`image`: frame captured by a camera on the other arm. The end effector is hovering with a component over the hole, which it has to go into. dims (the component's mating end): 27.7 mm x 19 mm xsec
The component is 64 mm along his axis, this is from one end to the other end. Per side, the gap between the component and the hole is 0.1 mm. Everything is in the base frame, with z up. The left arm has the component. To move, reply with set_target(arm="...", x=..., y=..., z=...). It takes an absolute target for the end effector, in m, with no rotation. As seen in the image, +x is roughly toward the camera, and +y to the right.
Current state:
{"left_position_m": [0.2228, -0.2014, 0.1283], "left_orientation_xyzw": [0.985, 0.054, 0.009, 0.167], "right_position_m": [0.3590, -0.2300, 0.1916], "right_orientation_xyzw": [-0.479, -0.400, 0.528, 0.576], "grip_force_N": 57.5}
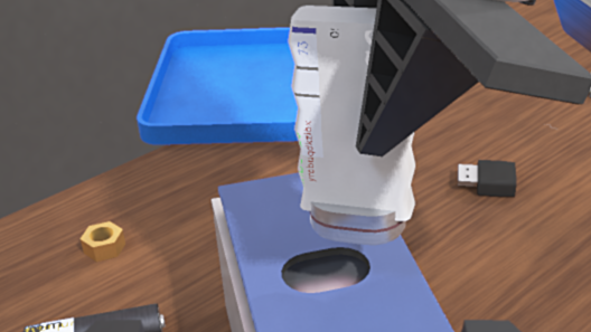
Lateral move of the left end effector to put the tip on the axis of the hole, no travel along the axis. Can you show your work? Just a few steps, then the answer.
Now at [0.2228, -0.2014, 0.1283]
Move by [-0.0061, -0.0091, 0.0000]
x: 0.2228 - 0.0061 = 0.2167
y: -0.2014 - 0.0091 = -0.2105
z: 0.1283 + 0.0000 = 0.1283
Final answer: set_target(arm="left", x=0.2167, y=-0.2105, z=0.1283)

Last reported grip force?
57.5 N

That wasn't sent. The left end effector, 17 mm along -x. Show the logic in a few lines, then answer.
Now at [0.2228, -0.2014, 0.1283]
Move by [-0.0170, 0.0000, 0.0000]
x: 0.2228 - 0.0170 = 0.2058
y: -0.2014 + 0.0000 = -0.2014
z: 0.1283 + 0.0000 = 0.1283
Final answer: set_target(arm="left", x=0.2058, y=-0.2014, z=0.1283)
